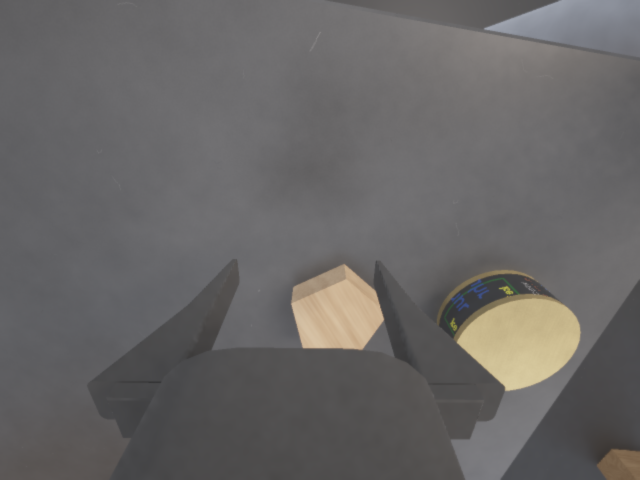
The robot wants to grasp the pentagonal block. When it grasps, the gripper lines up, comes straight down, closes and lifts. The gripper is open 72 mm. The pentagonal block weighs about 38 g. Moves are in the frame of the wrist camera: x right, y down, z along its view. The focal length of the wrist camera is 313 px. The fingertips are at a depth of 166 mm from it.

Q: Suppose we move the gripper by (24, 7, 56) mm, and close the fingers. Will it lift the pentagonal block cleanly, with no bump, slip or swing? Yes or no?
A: No
